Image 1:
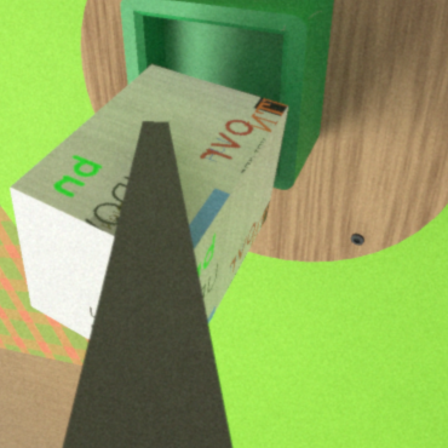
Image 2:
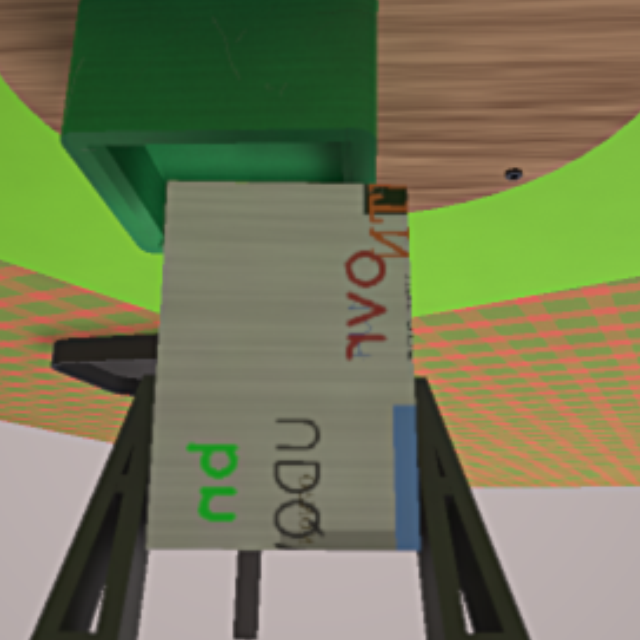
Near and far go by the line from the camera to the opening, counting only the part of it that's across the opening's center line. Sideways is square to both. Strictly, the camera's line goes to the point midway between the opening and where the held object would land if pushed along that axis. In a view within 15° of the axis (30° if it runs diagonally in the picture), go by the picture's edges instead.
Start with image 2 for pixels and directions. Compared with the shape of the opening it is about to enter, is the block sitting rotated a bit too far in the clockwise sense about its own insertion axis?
Yes
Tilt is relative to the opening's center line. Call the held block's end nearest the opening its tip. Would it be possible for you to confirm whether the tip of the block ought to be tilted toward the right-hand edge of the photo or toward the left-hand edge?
It ought to be tilted toward the right-hand edge.
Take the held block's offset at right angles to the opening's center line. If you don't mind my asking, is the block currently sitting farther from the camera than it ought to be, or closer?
closer
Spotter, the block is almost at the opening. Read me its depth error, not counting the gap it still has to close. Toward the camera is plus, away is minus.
+6.7 mm
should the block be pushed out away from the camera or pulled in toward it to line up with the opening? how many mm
pushed out away from the camera, 6.7 mm
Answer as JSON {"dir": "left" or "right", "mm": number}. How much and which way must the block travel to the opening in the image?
{"dir": "left", "mm": 10.2}
